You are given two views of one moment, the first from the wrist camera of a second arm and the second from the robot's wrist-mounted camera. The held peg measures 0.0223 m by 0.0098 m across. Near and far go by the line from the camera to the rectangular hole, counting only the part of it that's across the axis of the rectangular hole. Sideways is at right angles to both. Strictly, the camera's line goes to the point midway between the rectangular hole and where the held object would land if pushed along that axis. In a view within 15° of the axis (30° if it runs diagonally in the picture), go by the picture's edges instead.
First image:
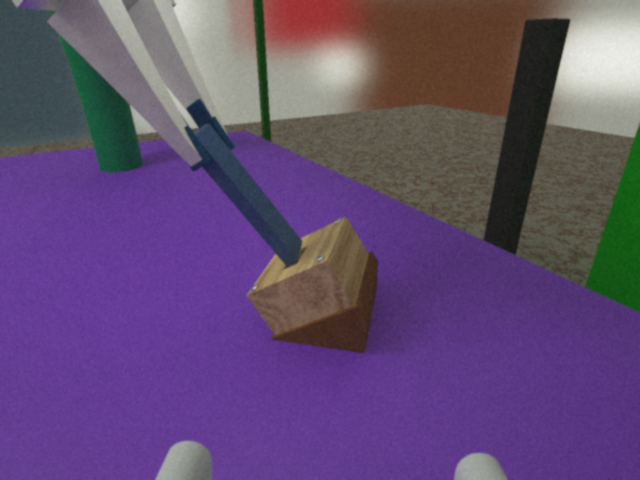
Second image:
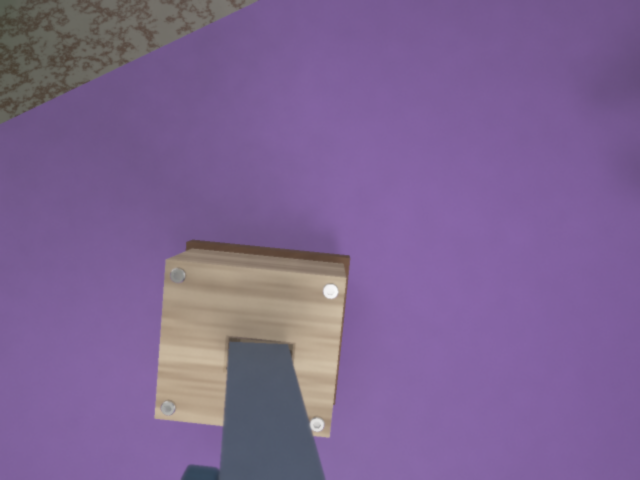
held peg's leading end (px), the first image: (295, 254)
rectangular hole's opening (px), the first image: (294, 258)
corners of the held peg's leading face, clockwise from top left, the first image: (293, 247), (302, 243), (297, 261), (288, 265)
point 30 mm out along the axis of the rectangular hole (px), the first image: (271, 222)
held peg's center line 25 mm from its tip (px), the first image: (273, 228)
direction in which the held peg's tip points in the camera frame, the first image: [0.55, 0.72, 0.42]
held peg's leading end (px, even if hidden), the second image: (257, 354)
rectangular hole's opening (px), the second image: (259, 357)
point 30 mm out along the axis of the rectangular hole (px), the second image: (245, 389)
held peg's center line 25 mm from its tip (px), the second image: (260, 381)
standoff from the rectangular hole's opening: 2 mm
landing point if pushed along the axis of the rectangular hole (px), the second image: (258, 352)
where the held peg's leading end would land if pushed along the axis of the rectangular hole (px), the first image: (296, 256)
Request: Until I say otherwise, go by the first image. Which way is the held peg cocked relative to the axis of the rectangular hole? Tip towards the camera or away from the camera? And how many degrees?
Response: 9° away
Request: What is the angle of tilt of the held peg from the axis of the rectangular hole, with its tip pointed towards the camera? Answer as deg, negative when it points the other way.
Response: -9
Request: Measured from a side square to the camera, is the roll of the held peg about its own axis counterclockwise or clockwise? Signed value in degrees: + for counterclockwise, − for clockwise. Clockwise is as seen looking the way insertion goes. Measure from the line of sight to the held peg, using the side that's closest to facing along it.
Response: -31
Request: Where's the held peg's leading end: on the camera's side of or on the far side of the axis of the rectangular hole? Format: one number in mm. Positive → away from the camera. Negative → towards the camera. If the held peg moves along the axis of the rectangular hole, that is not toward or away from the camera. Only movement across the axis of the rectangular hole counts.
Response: -1
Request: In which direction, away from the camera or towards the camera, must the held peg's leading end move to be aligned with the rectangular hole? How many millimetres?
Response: 1 mm away
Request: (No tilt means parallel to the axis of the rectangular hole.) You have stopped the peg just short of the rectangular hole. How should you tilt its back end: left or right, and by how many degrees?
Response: Right, 6°
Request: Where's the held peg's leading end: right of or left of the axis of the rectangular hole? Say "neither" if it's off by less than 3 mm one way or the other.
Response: neither
